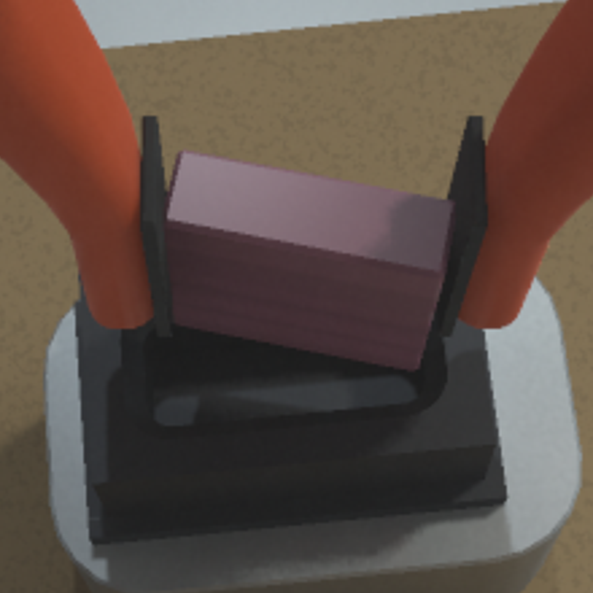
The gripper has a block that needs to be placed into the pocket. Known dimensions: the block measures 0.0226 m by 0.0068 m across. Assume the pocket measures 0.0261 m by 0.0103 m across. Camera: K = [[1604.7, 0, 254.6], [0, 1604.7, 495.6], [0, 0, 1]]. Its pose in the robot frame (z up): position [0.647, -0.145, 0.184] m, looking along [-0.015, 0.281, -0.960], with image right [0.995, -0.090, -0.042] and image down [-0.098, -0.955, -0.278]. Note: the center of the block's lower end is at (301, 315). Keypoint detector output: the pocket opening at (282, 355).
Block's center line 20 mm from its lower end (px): (309, 220)
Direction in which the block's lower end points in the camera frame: [0.00, 0.27, 0.96]
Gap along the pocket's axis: 3.4 mm

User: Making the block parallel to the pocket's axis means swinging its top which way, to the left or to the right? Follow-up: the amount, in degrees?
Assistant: Left, 2 deg

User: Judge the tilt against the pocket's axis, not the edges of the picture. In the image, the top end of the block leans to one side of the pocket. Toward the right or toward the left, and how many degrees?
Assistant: Toward the right, 2°

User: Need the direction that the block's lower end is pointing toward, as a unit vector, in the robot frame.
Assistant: [-0.04, 0.02, -1.00]

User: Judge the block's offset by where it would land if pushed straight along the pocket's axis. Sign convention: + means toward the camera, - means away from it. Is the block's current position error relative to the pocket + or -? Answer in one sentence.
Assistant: The error is -.

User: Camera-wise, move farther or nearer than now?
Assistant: Nearer

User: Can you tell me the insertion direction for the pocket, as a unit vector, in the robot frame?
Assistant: [0.00, 0.00, -1.00]

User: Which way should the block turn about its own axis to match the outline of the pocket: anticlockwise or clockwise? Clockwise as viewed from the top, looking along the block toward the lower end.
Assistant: Anticlockwise

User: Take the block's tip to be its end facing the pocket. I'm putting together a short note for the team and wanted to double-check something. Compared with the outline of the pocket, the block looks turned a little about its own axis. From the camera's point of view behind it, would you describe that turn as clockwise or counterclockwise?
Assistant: Clockwise

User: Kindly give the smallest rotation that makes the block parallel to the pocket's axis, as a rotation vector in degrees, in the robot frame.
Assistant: [-1, -2, 0]

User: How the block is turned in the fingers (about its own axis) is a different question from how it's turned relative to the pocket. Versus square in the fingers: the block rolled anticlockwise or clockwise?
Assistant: Clockwise
